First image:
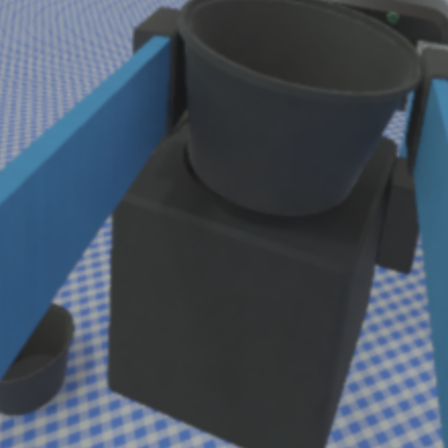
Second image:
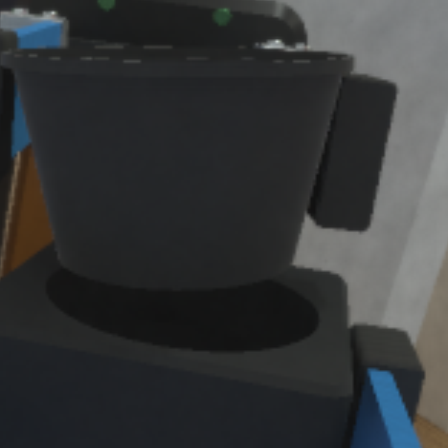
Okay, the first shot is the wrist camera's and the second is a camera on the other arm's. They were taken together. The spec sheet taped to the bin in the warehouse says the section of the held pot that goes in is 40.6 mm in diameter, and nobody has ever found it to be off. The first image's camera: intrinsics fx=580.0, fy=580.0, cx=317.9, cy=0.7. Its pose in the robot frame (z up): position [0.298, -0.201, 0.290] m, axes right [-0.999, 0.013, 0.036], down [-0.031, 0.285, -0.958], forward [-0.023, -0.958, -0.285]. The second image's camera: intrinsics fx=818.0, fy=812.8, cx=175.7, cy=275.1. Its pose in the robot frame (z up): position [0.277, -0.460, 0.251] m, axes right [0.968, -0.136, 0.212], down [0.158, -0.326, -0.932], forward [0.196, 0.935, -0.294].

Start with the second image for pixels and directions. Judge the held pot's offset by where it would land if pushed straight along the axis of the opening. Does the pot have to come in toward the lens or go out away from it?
in

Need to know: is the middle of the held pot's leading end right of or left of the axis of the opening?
Left

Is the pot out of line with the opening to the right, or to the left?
left

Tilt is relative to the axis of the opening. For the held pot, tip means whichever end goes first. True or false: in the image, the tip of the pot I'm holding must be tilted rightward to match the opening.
False

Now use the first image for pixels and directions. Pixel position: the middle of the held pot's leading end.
(272, 158)

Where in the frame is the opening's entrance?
(271, 154)

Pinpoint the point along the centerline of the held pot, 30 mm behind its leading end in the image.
(300, 47)

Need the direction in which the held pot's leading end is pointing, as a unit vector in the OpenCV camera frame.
[-0.23, 0.93, 0.30]

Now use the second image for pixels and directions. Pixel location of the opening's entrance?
(183, 296)

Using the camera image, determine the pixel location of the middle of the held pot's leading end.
(176, 253)

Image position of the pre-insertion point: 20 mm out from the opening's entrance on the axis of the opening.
(198, 178)

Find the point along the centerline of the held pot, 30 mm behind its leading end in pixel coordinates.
(178, 76)

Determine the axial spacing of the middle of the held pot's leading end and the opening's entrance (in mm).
4.7 mm

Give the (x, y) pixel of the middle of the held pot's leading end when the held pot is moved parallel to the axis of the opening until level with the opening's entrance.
(172, 278)

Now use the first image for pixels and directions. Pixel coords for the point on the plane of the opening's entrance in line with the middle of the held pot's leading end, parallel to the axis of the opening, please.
(270, 175)

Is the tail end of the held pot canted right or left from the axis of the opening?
Right
